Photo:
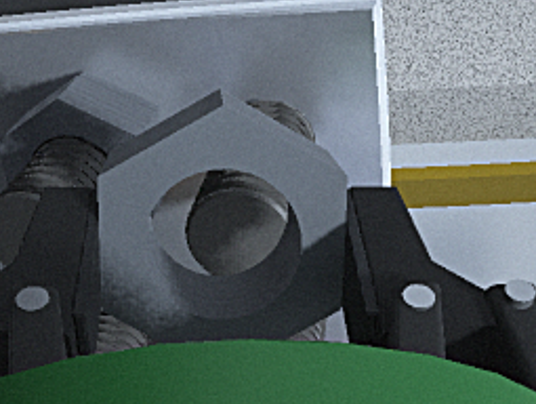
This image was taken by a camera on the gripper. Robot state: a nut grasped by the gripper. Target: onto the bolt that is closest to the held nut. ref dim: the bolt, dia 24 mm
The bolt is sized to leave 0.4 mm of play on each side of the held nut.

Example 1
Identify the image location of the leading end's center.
(219, 211)
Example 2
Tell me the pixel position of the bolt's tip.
(239, 240)
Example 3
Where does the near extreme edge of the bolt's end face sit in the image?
(254, 197)
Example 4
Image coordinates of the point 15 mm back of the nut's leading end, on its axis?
(221, 235)
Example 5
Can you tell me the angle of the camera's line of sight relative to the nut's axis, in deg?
16°
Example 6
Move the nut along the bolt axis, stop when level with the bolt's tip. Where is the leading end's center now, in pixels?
(234, 169)
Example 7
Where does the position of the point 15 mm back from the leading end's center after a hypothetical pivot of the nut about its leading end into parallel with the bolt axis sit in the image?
(202, 255)
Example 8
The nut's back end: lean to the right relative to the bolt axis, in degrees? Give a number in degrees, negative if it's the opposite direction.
+7
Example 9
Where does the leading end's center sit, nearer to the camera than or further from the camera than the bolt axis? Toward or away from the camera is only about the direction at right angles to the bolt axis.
nearer
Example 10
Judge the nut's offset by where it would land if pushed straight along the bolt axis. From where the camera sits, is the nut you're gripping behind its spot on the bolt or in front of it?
In front
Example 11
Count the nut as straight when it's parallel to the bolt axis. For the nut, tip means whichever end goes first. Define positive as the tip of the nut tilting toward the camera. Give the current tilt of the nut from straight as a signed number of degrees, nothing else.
-17
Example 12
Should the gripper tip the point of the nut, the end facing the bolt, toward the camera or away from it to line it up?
Toward the camera
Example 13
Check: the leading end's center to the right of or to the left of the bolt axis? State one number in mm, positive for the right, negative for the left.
-5.5
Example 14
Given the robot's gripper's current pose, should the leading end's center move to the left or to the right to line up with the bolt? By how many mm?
right, 5.5 mm
